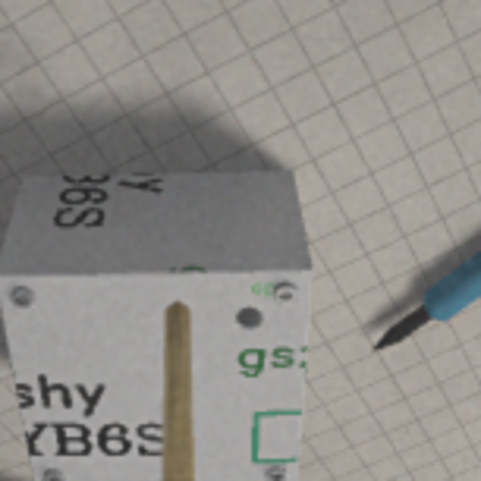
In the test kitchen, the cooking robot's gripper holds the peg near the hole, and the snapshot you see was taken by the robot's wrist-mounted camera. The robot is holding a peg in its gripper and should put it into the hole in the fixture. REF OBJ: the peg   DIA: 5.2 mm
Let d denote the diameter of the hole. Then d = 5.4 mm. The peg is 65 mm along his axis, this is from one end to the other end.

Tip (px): (177, 304)
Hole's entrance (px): (248, 318)
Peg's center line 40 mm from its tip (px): (178, 445)
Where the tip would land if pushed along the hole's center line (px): (178, 275)
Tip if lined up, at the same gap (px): (251, 348)
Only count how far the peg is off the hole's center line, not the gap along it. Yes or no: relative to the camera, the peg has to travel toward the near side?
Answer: No
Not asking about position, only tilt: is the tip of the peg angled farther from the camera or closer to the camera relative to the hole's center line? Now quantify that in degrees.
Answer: Farther, 4°
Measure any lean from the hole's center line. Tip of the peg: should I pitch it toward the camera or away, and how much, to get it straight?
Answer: Toward, 4°
